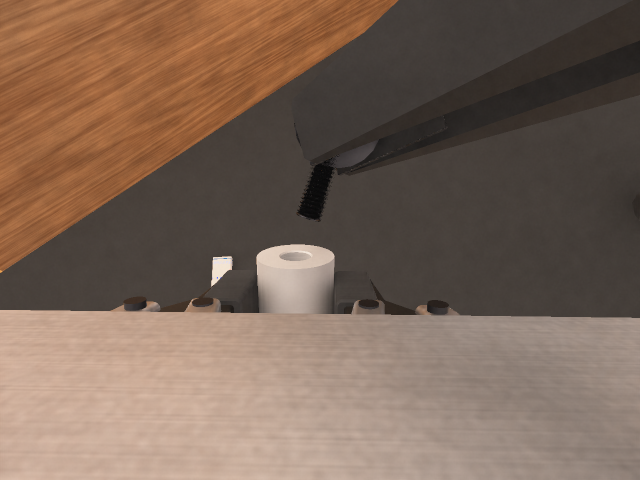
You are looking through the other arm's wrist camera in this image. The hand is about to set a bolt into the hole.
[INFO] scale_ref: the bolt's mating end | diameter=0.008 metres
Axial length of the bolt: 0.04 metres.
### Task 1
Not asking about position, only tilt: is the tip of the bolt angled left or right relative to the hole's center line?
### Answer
left
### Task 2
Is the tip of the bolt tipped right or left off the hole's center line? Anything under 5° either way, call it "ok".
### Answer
left
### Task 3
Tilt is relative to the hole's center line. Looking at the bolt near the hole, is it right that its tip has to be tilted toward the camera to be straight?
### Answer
No
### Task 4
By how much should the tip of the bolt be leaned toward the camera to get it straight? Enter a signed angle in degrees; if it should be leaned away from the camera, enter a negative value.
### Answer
-4°
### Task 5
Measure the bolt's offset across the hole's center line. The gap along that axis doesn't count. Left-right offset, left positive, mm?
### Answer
-3.8 mm
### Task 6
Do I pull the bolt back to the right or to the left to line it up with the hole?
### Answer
left
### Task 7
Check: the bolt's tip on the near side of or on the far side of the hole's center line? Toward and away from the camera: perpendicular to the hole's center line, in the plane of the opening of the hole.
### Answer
far side
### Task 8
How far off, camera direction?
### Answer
5.6 mm too far from the camera.
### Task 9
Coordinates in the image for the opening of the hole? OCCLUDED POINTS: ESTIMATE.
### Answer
(295, 255)
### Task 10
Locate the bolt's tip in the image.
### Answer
(308, 217)
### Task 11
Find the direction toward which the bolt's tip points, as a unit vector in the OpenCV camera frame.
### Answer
[-0.31, 0.94, 0.17]
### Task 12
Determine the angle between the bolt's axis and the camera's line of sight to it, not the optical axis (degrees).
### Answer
83°
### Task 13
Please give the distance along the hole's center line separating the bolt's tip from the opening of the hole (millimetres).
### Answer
9.9 mm
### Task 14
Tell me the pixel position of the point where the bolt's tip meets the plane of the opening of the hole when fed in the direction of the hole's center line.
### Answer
(308, 249)
